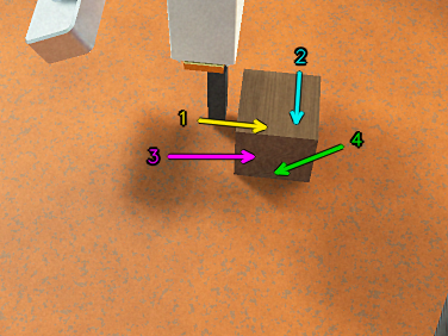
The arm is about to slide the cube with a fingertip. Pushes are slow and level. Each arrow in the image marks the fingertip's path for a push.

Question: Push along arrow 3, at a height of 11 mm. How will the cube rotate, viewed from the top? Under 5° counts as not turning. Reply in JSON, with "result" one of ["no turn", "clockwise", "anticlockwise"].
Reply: {"result": "anticlockwise"}

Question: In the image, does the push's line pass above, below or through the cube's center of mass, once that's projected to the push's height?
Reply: Below it

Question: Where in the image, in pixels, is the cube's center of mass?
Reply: (276, 126)

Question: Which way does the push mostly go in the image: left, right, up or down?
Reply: right
